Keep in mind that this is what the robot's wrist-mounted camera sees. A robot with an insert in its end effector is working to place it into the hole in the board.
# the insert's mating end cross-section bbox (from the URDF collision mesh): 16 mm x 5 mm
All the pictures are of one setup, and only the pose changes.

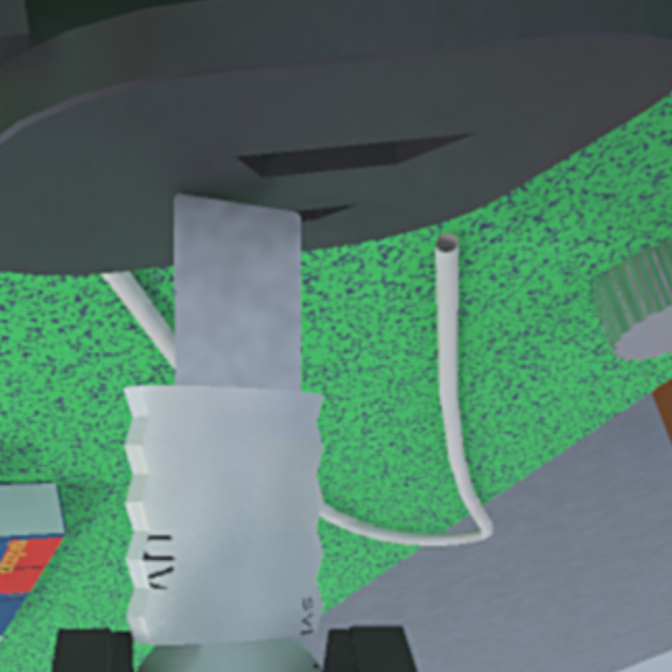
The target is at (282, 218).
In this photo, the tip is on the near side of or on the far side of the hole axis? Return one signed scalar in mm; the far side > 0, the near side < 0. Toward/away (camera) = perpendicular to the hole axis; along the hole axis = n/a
-13.4
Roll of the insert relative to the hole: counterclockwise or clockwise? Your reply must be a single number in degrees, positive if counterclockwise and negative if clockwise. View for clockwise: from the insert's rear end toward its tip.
-20
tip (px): (227, 208)

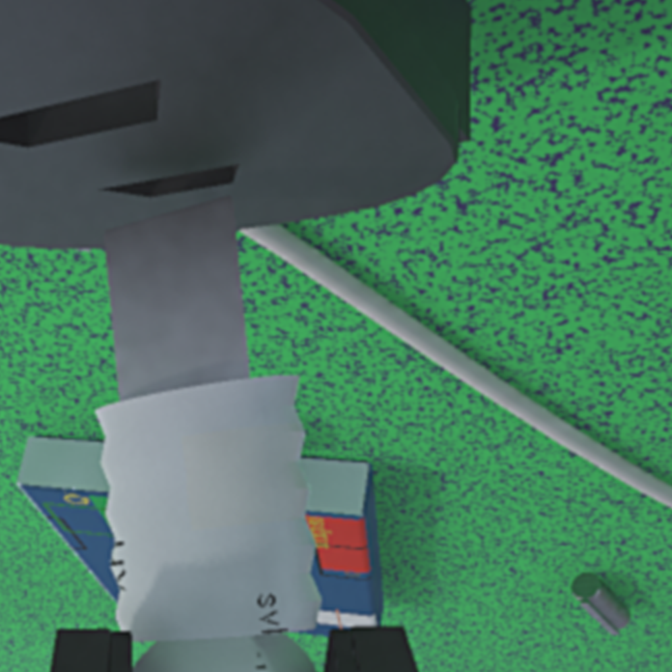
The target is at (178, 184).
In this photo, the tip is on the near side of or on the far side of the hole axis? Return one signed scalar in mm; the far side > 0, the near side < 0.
0.2
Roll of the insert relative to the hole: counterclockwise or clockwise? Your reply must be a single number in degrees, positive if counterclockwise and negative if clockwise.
-1
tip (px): (176, 218)

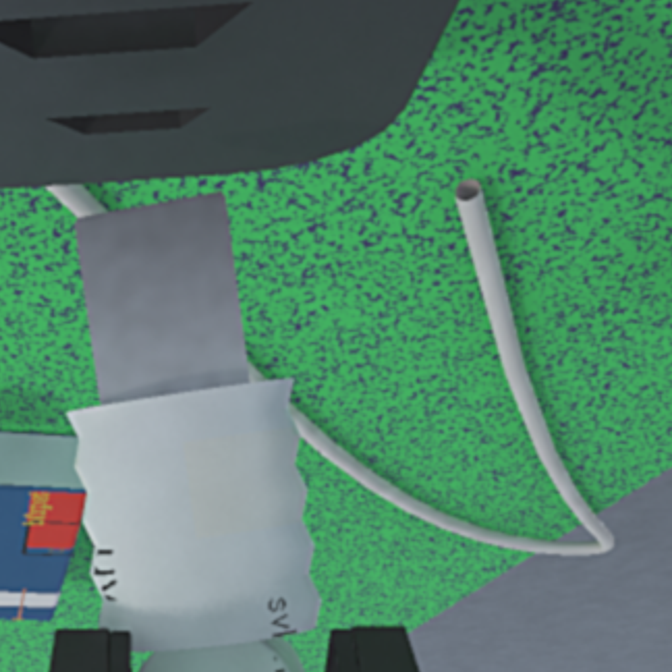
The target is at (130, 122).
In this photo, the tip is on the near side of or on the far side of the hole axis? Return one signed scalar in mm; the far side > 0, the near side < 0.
-1.8
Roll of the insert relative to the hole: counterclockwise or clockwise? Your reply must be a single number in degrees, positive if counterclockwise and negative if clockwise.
7
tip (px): (152, 209)

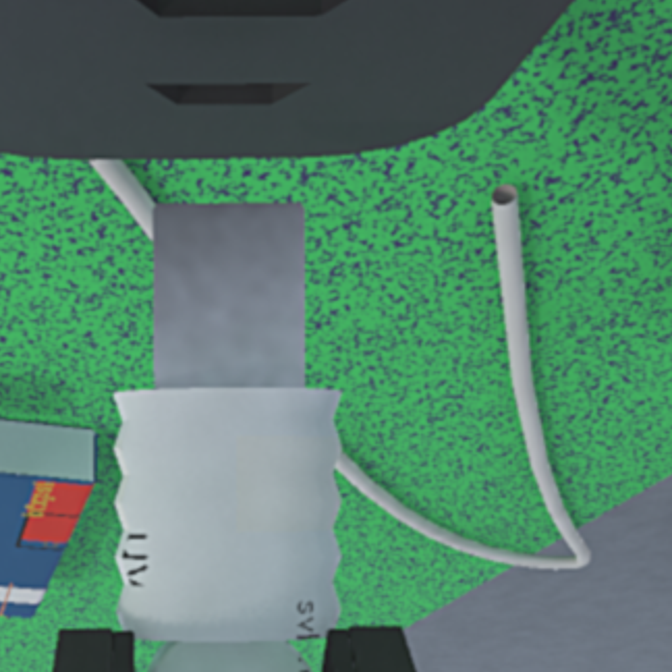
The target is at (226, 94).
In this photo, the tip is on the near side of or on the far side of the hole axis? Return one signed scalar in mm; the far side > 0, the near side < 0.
0.0
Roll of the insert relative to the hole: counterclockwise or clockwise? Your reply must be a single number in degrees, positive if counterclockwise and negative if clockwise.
0
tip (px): (226, 208)

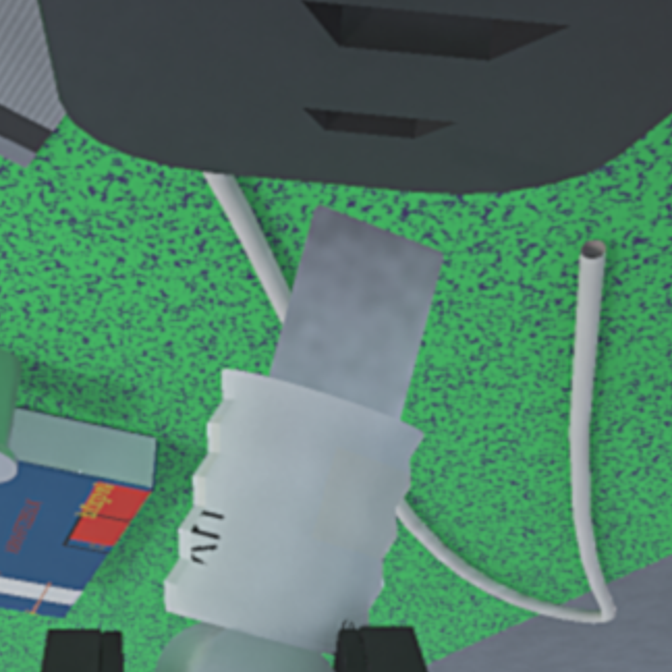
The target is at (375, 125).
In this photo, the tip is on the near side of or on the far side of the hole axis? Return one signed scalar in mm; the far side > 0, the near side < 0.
-3.4
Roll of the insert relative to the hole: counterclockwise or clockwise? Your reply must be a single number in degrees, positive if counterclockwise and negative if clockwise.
-15
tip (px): (371, 233)

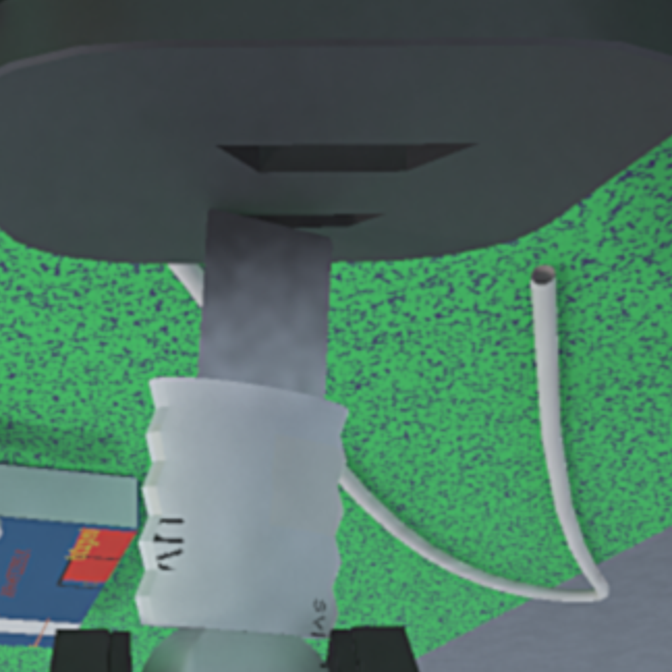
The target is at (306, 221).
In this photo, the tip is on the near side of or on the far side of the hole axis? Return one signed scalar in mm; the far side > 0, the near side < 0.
-2.0
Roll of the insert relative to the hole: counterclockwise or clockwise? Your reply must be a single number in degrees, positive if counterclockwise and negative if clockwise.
-22
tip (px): (261, 230)

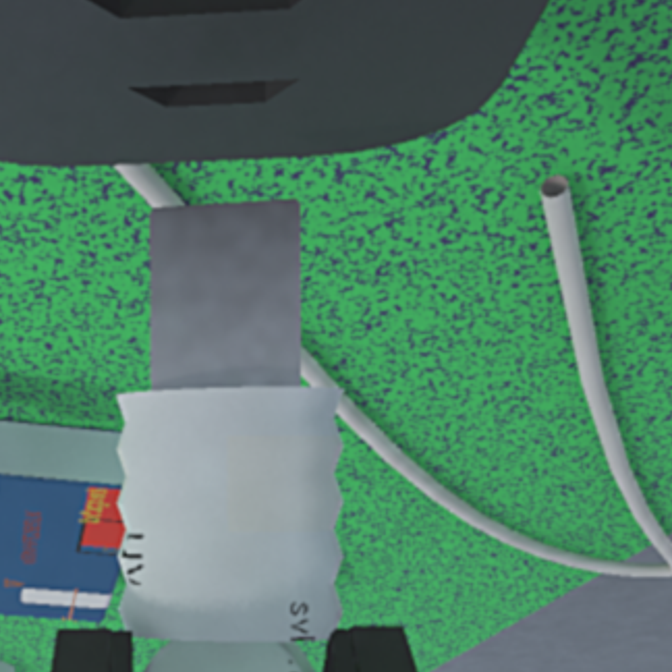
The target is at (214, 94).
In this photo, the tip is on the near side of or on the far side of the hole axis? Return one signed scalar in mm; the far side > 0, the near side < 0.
4.3
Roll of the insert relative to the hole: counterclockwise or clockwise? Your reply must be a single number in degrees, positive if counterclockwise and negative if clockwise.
5
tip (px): (226, 208)

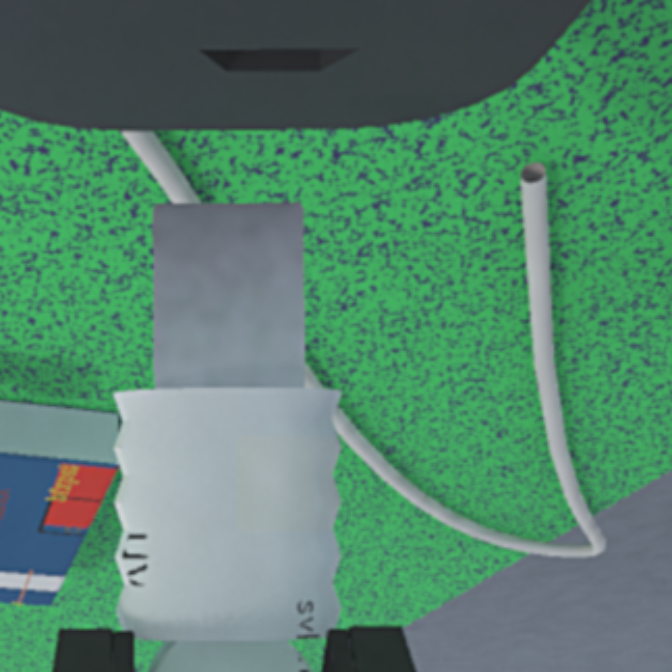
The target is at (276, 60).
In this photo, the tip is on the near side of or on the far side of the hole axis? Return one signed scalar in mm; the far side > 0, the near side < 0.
-2.9
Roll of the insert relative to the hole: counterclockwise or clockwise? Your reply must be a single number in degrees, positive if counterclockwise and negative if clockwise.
0
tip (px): (226, 209)
